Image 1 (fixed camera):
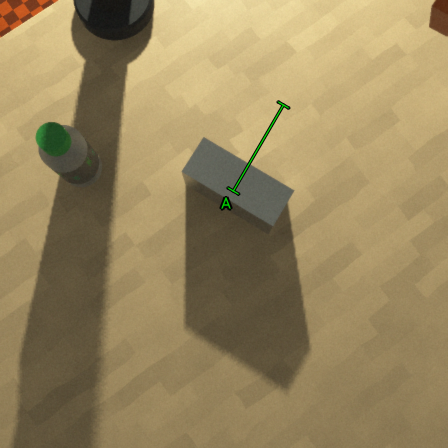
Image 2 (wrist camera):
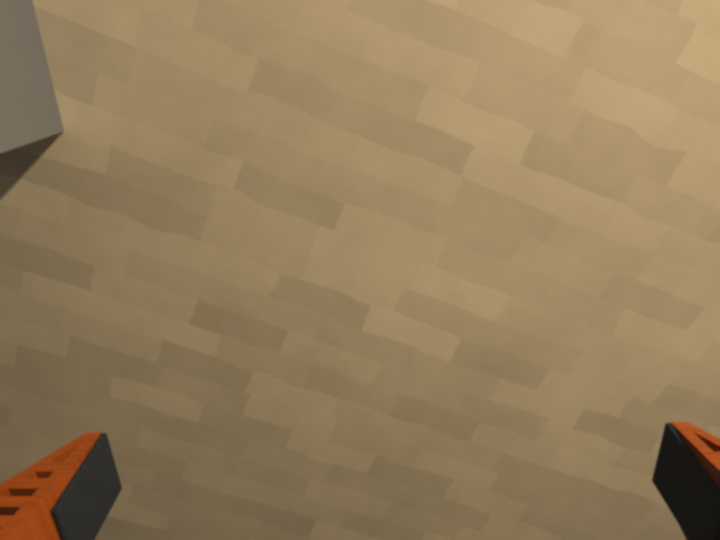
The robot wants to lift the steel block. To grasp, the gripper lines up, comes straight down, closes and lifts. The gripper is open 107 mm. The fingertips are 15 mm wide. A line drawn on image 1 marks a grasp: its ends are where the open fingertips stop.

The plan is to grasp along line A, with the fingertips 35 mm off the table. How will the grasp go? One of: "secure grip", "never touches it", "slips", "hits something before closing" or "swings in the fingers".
hits something before closing
